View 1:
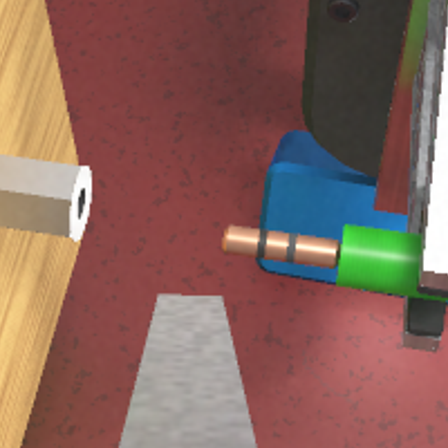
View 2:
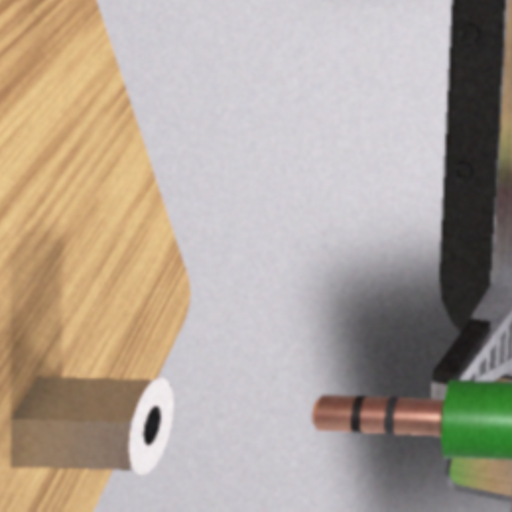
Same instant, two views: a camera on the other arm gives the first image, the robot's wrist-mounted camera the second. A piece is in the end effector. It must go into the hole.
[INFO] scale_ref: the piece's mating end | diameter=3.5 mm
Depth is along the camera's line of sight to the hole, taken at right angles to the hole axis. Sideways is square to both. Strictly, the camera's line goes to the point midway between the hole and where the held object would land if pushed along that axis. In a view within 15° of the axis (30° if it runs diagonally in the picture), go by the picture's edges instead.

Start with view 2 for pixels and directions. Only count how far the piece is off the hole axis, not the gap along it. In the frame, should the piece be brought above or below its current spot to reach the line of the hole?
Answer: Below
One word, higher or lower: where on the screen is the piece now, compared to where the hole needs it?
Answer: higher
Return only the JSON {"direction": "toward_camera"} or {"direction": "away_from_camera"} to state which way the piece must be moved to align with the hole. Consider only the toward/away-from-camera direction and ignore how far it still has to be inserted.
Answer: {"direction": "away_from_camera"}
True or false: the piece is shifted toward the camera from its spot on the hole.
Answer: True
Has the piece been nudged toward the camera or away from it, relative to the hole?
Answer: Toward it
